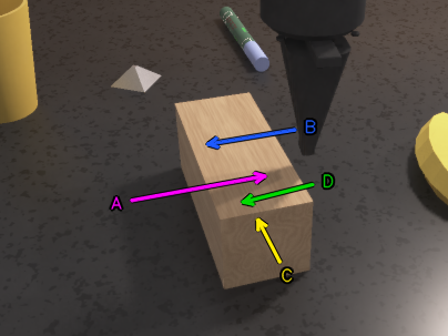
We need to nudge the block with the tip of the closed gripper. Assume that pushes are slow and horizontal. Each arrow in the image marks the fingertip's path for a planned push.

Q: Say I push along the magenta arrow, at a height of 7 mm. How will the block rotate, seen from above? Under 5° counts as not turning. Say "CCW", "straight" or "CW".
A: CW
